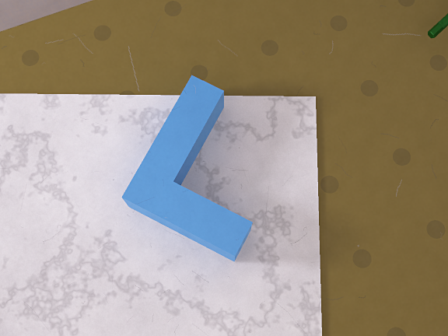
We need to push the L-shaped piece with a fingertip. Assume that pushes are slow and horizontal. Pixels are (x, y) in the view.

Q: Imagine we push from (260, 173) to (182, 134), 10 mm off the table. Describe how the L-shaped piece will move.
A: It slides, and turns counterclockwise by about 25° (seen from above).
